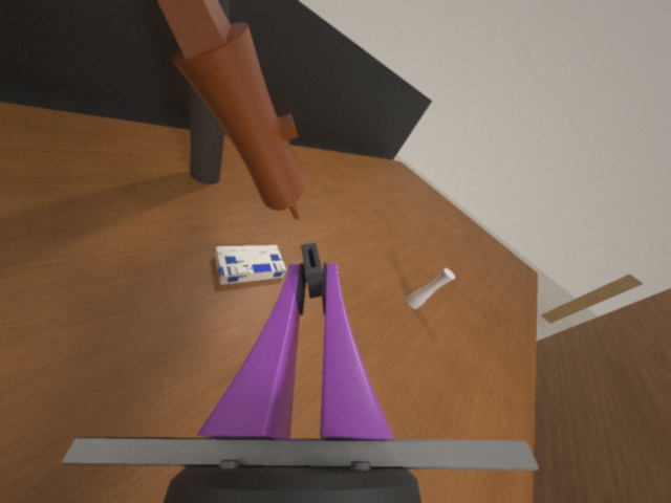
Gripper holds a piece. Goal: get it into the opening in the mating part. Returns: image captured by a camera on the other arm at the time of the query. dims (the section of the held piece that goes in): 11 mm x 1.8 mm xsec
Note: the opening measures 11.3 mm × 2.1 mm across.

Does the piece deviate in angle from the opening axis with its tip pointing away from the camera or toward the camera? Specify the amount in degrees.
0°
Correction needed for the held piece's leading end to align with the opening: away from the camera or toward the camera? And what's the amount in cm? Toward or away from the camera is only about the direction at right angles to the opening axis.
0.22 cm toward
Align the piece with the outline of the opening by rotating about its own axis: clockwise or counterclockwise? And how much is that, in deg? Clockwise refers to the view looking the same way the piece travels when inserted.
1° clockwise
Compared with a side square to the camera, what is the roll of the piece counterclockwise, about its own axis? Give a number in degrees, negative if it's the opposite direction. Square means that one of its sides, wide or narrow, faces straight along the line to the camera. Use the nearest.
-10
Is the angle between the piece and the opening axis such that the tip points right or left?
Right
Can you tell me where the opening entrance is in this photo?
(311, 256)
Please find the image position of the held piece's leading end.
(295, 209)
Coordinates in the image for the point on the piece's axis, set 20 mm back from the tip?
(270, 159)
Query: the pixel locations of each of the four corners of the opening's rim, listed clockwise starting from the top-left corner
(306, 247), (311, 247), (315, 266), (310, 267)
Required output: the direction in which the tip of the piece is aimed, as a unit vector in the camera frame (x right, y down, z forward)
[0.22, 0.56, 0.80]
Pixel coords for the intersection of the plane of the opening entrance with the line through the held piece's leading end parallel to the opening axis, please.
(302, 254)
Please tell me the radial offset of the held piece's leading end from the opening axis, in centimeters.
0.42
